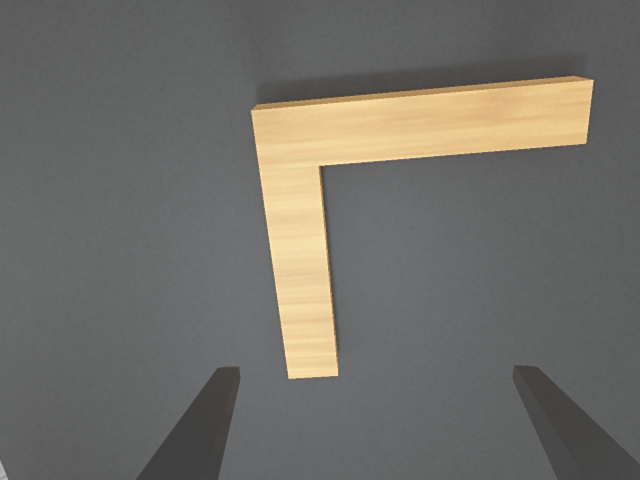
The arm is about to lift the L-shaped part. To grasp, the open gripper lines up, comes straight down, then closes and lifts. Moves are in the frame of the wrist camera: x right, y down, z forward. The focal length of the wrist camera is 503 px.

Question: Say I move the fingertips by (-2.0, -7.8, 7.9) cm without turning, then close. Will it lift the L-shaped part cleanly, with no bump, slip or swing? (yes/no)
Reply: no

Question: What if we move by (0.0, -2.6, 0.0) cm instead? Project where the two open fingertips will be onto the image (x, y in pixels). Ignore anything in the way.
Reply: (240, 268) and (513, 265)

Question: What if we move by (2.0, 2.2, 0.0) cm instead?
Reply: (320, 462) and (594, 463)
